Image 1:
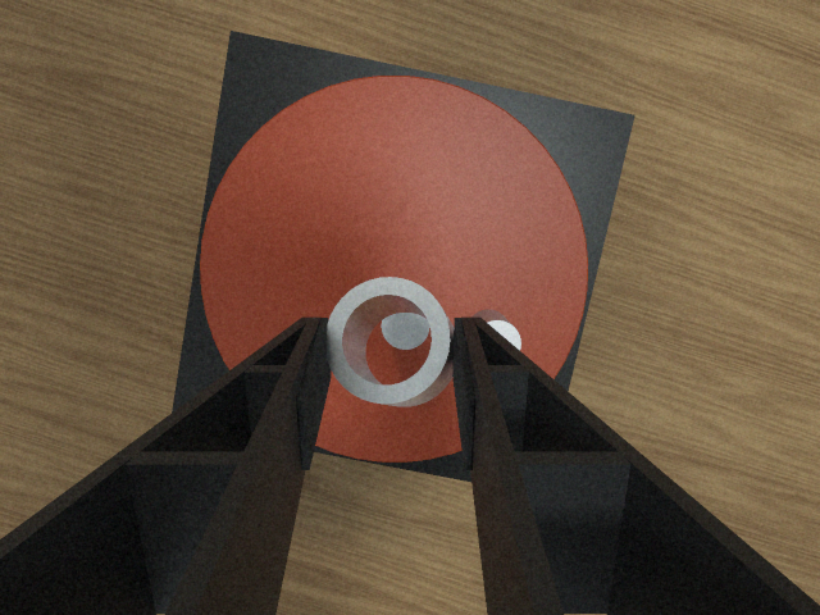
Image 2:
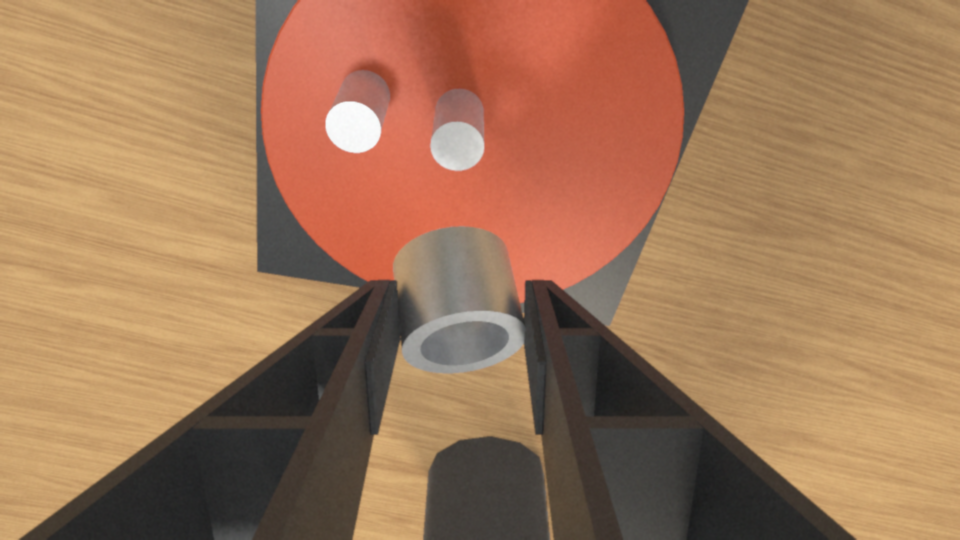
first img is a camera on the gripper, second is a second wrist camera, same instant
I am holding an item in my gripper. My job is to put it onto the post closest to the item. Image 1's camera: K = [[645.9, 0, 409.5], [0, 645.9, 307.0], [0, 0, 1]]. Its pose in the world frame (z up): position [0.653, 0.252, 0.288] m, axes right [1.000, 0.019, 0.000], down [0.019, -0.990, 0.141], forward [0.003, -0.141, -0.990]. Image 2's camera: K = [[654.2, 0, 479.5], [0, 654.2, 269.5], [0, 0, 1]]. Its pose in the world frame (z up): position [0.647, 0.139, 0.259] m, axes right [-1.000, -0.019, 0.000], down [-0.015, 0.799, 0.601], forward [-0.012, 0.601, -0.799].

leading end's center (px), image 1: [404, 351]
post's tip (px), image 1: [405, 326]
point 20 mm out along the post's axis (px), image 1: [404, 338]
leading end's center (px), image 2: [450, 261]
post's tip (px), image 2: [457, 146]
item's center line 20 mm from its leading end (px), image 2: [464, 343]
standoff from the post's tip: 49 mm
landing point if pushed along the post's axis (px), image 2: [457, 155]
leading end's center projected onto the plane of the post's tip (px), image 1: [405, 317]

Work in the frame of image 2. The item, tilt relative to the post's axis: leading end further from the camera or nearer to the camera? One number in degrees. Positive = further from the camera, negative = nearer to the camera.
-17.9

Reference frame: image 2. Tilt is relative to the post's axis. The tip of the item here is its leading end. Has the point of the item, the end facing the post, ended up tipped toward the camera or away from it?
Toward the camera

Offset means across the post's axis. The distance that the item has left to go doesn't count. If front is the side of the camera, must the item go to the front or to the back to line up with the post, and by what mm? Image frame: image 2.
To the front, 3 mm.

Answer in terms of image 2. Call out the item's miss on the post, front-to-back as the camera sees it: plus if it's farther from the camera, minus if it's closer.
+3 mm

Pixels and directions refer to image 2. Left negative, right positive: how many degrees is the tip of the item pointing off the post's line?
-10.7°
